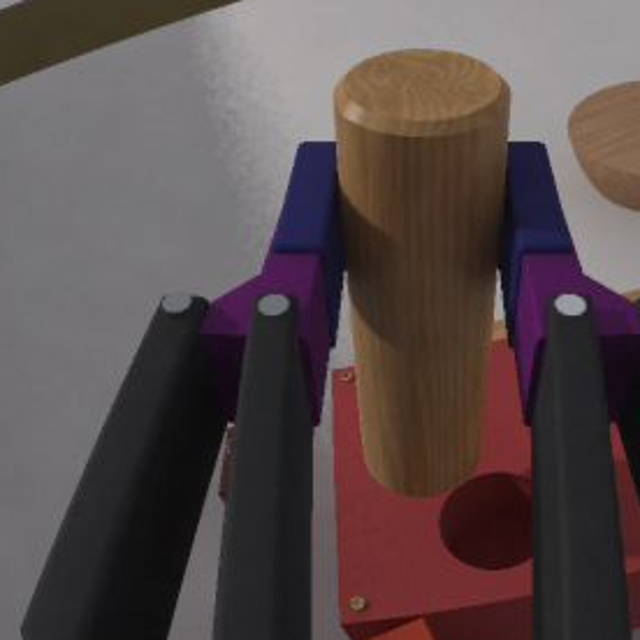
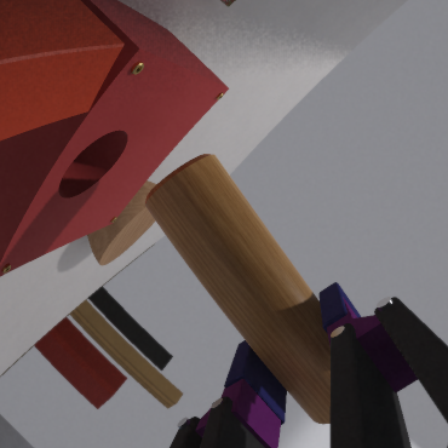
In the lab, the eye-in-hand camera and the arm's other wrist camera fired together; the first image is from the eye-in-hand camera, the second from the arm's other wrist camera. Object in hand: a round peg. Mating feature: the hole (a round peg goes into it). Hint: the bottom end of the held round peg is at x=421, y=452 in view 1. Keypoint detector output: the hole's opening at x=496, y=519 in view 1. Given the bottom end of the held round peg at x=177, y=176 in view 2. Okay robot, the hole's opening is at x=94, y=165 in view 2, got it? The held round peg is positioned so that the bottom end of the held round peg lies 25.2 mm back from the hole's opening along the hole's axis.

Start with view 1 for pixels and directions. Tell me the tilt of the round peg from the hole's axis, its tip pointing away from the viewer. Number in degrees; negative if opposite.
2

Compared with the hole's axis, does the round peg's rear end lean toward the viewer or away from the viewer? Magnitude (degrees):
Toward, 2°

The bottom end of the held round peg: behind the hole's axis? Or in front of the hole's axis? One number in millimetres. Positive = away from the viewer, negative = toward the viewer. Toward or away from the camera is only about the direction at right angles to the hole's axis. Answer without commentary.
12

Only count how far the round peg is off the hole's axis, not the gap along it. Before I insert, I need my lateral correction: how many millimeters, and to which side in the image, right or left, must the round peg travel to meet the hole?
16 mm, right

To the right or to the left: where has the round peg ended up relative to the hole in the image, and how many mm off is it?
To the left, 16 mm

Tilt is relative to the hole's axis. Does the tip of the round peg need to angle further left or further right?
Further right

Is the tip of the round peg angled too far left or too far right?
Too far left
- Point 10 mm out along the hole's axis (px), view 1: x=493, y=502
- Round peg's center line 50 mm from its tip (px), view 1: x=421, y=325
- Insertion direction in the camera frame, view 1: [0.15, 0.81, 0.56]
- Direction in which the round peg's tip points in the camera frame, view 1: [0.00, 0.82, 0.57]
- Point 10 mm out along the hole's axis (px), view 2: x=110, y=183
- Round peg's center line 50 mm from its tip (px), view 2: x=256, y=285
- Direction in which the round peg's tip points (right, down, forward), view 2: [-0.57, -0.80, -0.18]
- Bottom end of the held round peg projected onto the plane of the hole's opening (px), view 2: x=134, y=130
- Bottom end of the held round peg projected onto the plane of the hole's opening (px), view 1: x=435, y=499

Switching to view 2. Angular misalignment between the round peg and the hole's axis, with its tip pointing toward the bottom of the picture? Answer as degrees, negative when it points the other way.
-8

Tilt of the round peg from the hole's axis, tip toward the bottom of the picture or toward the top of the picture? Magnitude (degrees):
Up, 8°
